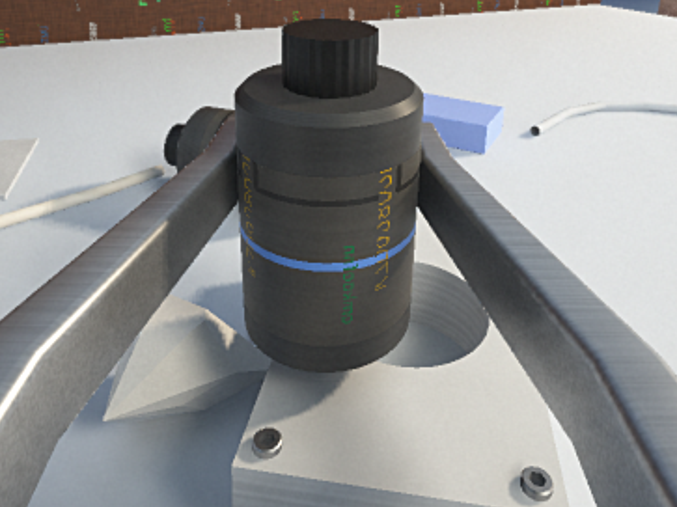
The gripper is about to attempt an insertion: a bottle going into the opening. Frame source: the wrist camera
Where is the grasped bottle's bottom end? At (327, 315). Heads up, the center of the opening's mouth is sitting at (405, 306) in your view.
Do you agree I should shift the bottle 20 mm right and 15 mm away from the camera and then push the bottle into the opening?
No. Tilt the bottle's top 2.4° away from the camera, pivoting on its bottom. Then make that move, and push it straight in.

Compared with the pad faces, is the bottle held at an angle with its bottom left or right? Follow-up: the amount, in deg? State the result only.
1.2° right

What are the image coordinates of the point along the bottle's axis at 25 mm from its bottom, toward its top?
(328, 228)

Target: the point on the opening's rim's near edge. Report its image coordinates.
(408, 367)

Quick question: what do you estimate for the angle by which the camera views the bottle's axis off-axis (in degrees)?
49.9

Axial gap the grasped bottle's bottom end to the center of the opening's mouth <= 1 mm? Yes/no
no

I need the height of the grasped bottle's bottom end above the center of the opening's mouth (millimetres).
7

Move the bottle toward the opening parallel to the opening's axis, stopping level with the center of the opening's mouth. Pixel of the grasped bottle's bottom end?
(327, 337)

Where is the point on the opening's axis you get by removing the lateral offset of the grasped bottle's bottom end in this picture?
(407, 285)

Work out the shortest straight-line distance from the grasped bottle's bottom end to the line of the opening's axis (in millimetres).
25
